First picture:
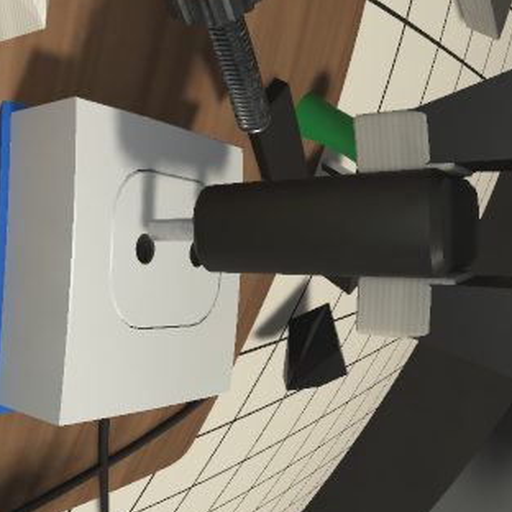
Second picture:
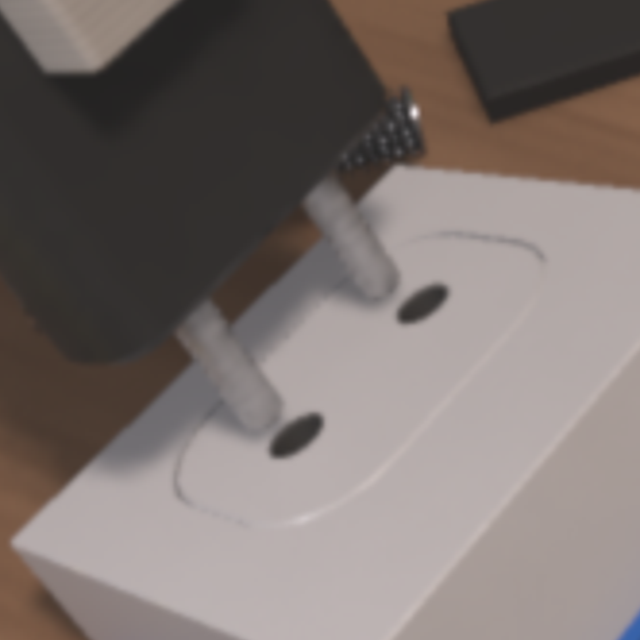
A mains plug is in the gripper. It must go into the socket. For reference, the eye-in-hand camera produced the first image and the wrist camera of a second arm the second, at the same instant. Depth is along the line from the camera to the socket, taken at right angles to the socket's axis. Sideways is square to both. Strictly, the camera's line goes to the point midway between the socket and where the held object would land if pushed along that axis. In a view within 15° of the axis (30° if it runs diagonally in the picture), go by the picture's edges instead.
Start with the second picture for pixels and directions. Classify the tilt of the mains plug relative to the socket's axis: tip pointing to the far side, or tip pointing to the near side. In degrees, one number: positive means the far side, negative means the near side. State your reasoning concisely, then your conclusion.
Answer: If it were straight, the mains plug would be seen about 62° from end-on
It's seen about 63° from end-on
Its tail end leans 63 - 62 = 1° to the far side, so its tip points to the near side
So: -1
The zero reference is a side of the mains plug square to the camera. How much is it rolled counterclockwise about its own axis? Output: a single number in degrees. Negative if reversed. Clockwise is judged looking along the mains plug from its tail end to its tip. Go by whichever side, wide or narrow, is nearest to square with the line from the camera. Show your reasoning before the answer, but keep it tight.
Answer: Across its tip, its midline runs from [254, 433] to [397, 274]
Square to the camera, that would run from [231, 420] to [422, 283]
So it's rolled about 27° counterclockwise
So: 27
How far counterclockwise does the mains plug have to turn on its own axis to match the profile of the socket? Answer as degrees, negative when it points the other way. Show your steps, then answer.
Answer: Across its tip, its midline runs from [254, 433] to [397, 274]
Matched to the socket, that would run from [248, 432] to [402, 274]
So it's rolled about 5° counterclockwise
So: -5
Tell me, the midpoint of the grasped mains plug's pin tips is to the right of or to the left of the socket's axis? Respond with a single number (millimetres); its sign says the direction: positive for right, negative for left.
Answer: -1.7
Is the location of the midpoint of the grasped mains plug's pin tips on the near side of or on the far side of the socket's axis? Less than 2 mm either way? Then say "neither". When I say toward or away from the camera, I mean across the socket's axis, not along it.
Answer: far side
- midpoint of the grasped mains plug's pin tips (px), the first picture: [179, 229]
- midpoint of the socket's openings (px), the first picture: [172, 251]
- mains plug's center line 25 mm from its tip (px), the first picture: [283, 227]
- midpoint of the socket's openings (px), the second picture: [361, 368]
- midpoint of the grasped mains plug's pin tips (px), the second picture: [328, 350]
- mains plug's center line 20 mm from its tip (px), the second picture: [223, 203]
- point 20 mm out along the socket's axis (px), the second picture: [258, 219]
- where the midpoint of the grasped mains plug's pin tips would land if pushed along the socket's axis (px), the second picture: [336, 362]
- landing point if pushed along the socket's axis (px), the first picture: [173, 230]
